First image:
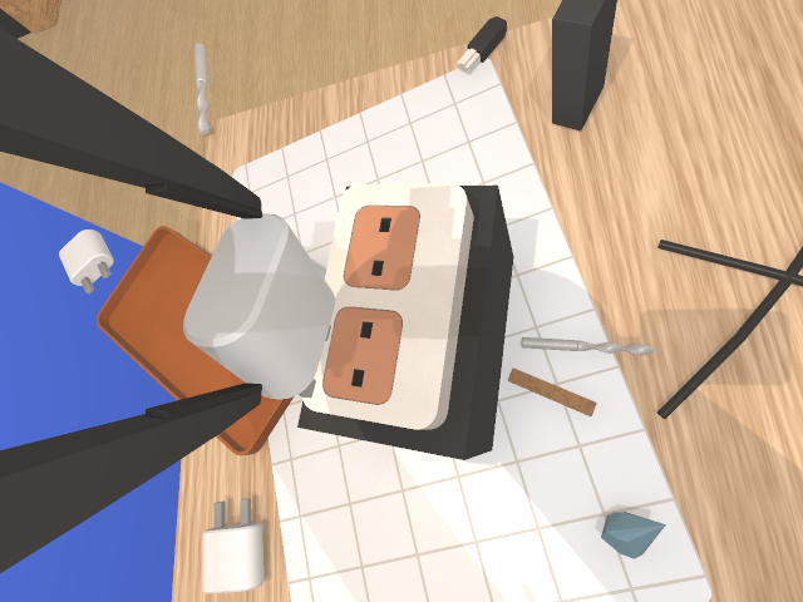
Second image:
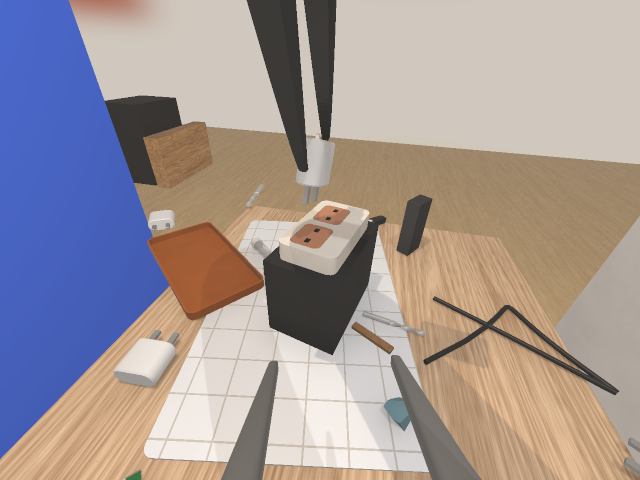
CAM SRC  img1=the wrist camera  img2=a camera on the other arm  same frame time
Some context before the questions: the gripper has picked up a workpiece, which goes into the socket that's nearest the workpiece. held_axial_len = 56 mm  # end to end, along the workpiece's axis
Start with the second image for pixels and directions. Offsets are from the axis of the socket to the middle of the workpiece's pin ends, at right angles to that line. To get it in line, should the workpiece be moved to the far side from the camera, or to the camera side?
To the far side from the camera, 8.5 mm.
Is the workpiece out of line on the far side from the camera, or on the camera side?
On the camera side, 8.5 mm.
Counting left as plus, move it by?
-3.0 mm
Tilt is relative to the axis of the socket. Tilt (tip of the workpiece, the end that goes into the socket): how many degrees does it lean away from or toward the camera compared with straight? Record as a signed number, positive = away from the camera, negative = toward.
-15°
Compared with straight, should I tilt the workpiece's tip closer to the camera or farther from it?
Farther from the camera.
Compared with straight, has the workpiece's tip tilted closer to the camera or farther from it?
Closer to the camera.
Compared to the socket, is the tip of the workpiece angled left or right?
Left.
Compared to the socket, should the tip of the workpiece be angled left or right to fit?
Right.
